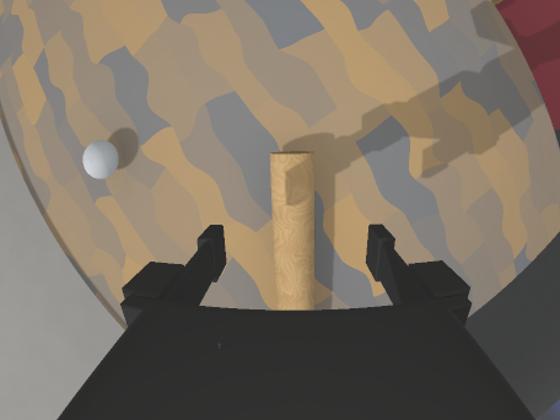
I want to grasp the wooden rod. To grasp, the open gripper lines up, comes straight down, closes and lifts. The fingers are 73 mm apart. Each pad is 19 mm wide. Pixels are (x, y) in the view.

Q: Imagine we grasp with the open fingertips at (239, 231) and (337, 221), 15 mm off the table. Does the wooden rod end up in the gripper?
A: Yes
